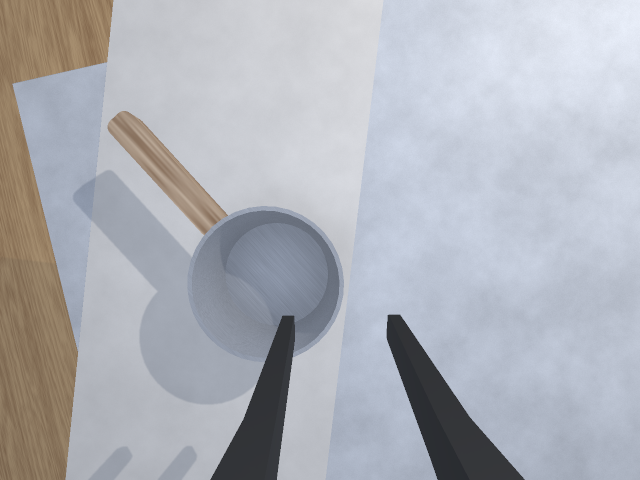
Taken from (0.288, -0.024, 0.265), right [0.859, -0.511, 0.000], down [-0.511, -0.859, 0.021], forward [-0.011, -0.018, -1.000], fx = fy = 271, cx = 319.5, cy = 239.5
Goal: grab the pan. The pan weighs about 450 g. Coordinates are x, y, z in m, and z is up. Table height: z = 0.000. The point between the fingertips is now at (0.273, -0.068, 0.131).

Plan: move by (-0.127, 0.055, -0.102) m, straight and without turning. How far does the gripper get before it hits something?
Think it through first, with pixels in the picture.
Path of the gripper's tip: (340, 325) to (176, 305)
Height above the table: 0.131 m to 0.029 m
After 0.153 m, a finger hits the pan at (206, 328).
Answer: About 0.153 m

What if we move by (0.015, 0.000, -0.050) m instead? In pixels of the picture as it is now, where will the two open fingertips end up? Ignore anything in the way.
(320, 289) and (387, 289)

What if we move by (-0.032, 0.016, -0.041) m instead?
(245, 309) and (316, 308)

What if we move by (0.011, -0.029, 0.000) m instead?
(343, 363) and (435, 363)

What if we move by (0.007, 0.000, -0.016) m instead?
(307, 310) and (390, 309)

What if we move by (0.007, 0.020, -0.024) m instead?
(291, 277) and (369, 276)

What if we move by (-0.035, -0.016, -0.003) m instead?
(253, 386) and (343, 385)

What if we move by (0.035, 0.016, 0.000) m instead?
(339, 262) and (431, 262)

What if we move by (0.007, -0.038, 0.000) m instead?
(345, 383) and (437, 383)
